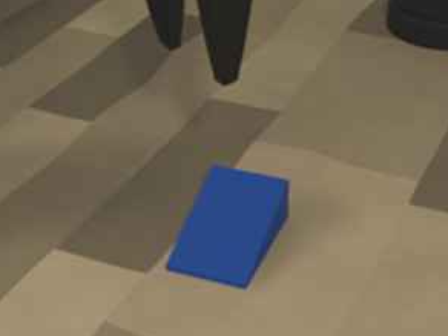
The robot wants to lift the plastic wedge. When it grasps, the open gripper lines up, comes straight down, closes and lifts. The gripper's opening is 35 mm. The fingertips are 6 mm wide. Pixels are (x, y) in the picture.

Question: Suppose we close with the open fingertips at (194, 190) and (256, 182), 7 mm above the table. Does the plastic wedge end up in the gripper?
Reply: No.
